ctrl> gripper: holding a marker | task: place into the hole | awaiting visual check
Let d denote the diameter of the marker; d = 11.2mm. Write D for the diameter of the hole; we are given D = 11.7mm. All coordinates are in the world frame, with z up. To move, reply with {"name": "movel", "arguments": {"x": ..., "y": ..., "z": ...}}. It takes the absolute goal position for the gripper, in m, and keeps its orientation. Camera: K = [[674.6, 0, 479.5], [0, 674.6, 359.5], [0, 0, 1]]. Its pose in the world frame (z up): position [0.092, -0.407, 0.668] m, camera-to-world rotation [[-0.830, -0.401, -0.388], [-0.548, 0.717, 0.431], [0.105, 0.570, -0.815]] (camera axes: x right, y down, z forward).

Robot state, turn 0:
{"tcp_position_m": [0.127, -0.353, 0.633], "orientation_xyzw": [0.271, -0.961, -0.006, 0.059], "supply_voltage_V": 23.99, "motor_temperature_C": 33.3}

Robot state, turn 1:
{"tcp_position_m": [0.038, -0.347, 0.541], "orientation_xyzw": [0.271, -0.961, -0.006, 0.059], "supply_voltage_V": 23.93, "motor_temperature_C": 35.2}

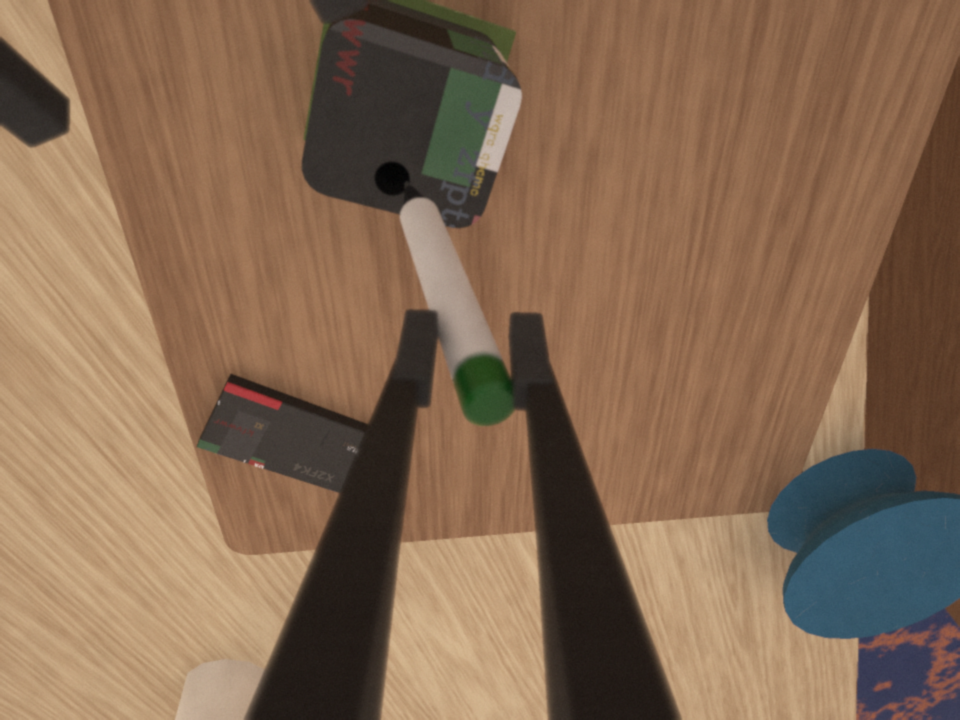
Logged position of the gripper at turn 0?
[0.127, -0.353, 0.633]
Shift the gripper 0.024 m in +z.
{"name": "movel", "arguments": {"x": 0.038, "y": -0.347, "z": 0.565}}
